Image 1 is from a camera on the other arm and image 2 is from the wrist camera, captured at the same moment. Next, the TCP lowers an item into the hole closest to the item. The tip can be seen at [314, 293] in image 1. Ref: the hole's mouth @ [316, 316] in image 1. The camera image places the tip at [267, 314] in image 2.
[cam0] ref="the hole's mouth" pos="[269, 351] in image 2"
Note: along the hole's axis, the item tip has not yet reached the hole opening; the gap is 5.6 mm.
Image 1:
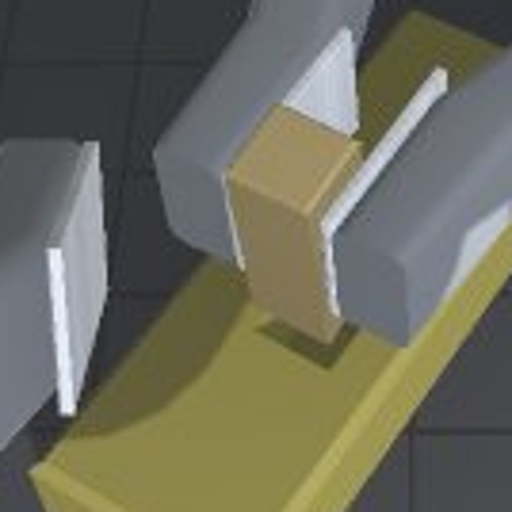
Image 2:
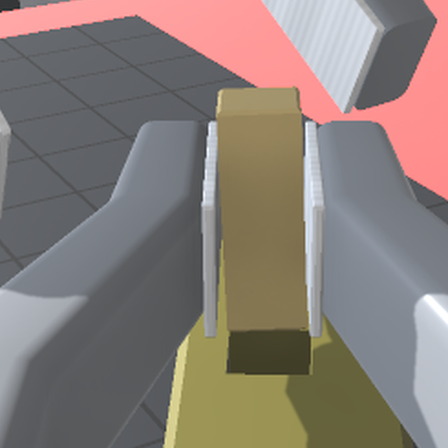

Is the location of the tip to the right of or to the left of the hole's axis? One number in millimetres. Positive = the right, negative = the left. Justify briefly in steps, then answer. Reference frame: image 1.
Tip at [314, 293], hole at [316, 316]
Gap along the axis ≈ 5.6 mm
Pushed straight in, it lands at [317, 318]
Its miss has a component of 0.6 px to the right
Scale that way ≈ 8.28 px/mm
Offset = 0.6 / 8.28 = 0.1 mm
So: +0.1
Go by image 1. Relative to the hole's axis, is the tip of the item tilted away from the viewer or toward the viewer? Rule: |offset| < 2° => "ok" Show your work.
If it were straight, the item would be seen about 33° from end-on
It's seen about 29° from end-on
Its upper end leans 33 - 29 = 4° toward the viewer, so its tip points away from the viewer
So: away
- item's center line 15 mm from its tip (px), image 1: [303, 228]
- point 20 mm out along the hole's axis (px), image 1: [304, 220]
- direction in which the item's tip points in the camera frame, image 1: [0.06, 0.53, 0.85]
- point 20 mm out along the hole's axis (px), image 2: [269, 216]
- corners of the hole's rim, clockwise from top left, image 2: [229, 329], [310, 330], [312, 374], [225, 374]
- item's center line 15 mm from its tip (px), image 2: [263, 208]
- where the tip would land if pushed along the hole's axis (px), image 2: [267, 350]
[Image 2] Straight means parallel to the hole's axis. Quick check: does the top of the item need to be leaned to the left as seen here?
No.
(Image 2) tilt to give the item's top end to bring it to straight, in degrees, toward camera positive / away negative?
+4°
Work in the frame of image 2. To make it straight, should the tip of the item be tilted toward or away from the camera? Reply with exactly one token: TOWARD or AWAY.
AWAY
